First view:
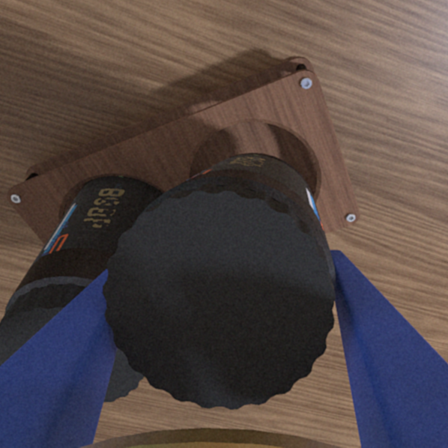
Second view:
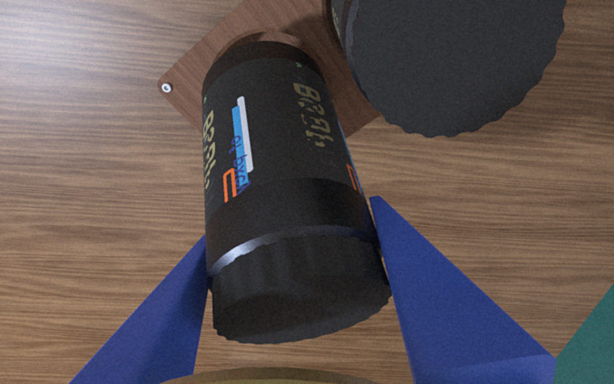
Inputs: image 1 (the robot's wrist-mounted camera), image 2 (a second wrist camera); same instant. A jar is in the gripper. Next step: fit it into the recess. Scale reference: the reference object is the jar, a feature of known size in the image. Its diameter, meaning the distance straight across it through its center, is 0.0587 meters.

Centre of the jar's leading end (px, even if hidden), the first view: (253, 214)
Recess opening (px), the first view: (253, 184)
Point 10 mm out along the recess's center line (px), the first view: (253, 194)
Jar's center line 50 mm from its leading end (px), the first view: (242, 242)
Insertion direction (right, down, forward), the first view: [-0.01, -0.56, 0.83]
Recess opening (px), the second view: (272, 96)
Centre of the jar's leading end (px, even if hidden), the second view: (264, 95)
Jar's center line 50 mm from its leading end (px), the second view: (279, 174)
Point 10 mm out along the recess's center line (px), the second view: (271, 103)
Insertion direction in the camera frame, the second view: [-0.01, -0.56, 0.83]
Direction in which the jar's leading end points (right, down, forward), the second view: [-0.19, -0.79, 0.58]
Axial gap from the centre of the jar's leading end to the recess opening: 16.8 mm
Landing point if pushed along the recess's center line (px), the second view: (267, 84)
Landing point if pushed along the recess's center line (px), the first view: (253, 196)
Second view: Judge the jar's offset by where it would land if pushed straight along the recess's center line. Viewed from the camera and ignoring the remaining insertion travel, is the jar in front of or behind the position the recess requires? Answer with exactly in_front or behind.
in_front
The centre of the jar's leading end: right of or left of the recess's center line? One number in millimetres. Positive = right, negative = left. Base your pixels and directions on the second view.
-3.9
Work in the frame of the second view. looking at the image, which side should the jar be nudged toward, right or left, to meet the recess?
right
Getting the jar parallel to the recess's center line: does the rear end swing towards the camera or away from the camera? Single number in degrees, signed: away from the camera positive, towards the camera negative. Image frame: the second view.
-16
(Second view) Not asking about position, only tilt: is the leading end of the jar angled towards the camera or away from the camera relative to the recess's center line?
Towards
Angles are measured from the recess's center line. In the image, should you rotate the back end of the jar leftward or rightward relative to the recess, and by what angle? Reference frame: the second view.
Leftward, 15°
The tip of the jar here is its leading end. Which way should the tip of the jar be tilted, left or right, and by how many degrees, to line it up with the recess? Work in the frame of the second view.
Right, 15 degrees
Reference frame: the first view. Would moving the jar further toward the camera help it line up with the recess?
Yes
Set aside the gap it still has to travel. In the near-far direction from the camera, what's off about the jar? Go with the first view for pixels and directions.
It's too far from the camera.
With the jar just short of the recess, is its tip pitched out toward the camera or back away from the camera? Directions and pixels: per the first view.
Back away from the camera
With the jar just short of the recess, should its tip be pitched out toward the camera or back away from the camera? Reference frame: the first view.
Out toward the camera
